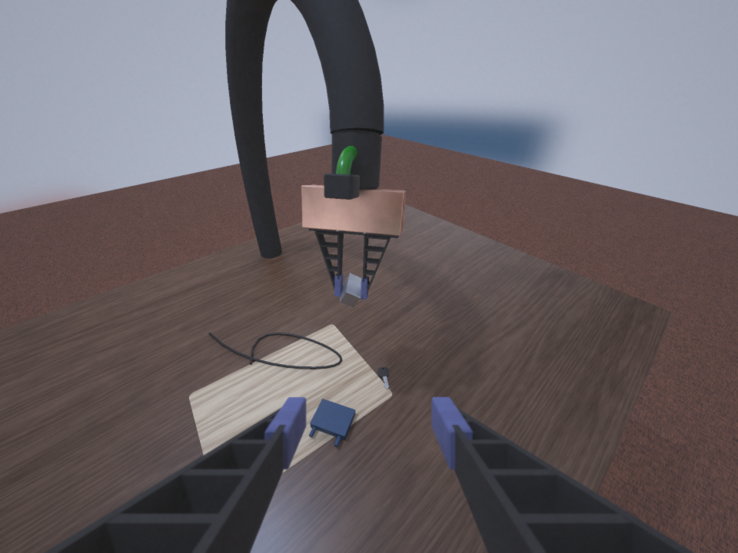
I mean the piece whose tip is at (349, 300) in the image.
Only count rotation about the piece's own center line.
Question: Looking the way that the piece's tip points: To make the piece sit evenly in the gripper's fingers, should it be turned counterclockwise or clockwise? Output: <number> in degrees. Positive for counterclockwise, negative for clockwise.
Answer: -27
